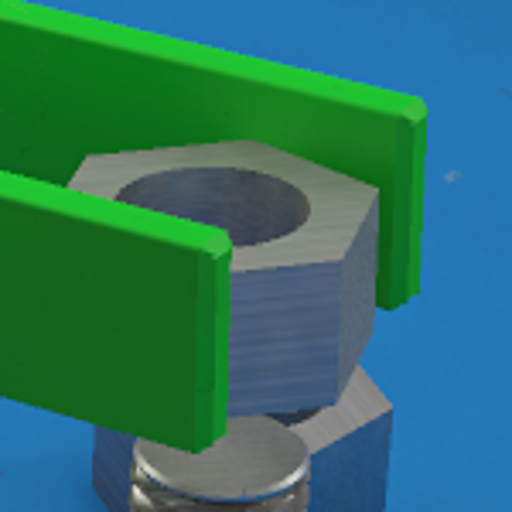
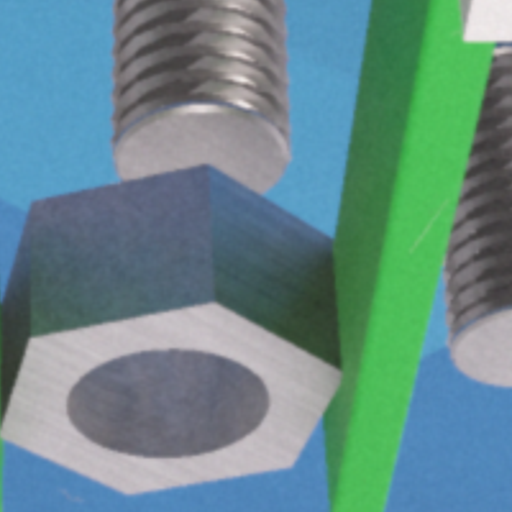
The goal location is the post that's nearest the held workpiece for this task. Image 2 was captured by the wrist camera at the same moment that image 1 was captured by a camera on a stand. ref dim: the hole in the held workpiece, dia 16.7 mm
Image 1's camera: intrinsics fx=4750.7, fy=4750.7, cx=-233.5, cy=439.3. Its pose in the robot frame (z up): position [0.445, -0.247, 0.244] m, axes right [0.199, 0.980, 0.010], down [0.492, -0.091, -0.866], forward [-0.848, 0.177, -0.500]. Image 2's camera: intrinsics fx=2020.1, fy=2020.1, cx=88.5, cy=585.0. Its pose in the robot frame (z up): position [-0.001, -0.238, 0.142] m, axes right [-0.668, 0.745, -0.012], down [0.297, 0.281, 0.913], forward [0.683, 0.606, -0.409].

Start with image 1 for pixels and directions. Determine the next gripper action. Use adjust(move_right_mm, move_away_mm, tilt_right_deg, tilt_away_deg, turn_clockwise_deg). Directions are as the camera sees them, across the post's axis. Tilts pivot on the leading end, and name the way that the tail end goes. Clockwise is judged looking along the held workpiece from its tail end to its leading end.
adjust(1.7, 2.8, 2, -3, 0)
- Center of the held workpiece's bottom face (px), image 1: (208, 351)
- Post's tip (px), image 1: (221, 448)
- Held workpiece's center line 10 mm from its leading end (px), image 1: (210, 245)
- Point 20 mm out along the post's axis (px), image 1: (235, 245)
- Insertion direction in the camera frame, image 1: [-0.01, 0.87, 0.50]
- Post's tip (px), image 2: (200, 163)
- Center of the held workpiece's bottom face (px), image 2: (163, 270)
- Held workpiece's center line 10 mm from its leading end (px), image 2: (166, 369)
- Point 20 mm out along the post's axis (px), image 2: (203, 362)
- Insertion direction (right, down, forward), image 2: [0.01, -0.91, 0.41]
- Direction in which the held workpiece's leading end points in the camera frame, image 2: [-0.01, -0.89, 0.46]
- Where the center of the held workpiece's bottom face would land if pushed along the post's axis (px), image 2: (163, 162)
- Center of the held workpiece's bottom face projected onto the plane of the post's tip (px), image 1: (201, 463)
